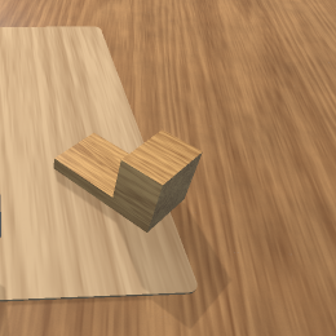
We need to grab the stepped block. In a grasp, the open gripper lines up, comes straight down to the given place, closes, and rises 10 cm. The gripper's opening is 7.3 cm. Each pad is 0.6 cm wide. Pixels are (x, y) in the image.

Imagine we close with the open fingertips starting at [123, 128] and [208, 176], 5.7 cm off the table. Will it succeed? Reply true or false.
false
